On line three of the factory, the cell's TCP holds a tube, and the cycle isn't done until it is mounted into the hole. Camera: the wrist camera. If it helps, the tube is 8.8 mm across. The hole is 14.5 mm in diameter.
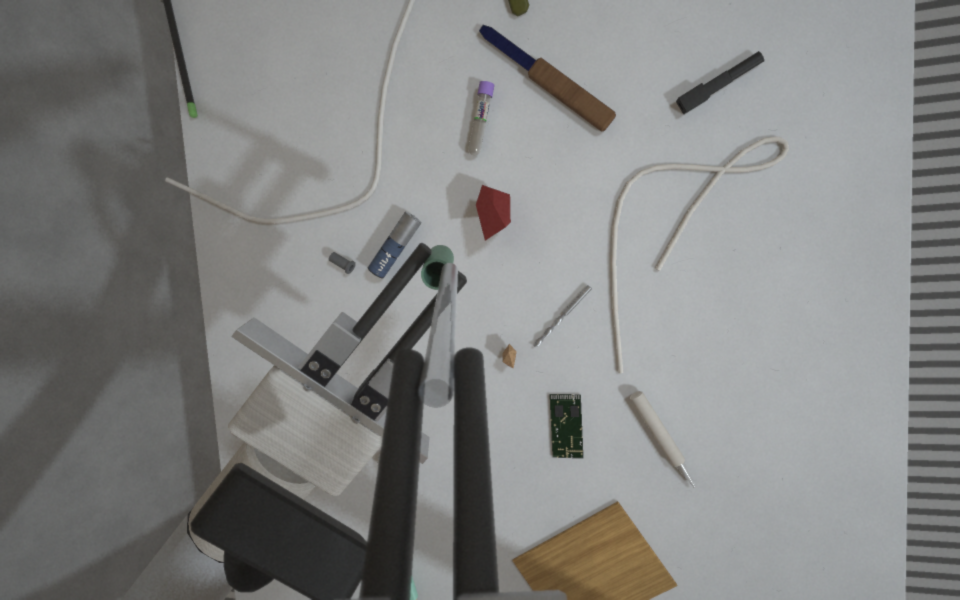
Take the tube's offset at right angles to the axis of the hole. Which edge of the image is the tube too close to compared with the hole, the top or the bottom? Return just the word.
top
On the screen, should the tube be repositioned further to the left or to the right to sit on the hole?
It should be repositioned further to the left.
